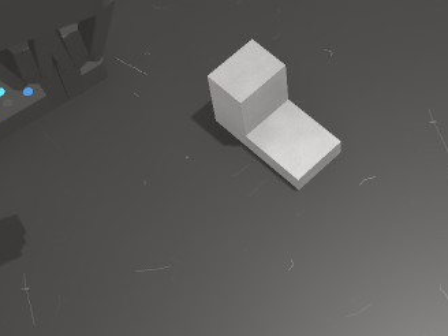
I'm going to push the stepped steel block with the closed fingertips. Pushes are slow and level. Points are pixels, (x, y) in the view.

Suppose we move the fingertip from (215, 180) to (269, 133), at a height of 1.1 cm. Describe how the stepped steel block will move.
It slides, and turns counterclockwise by about 25° (seen from above).
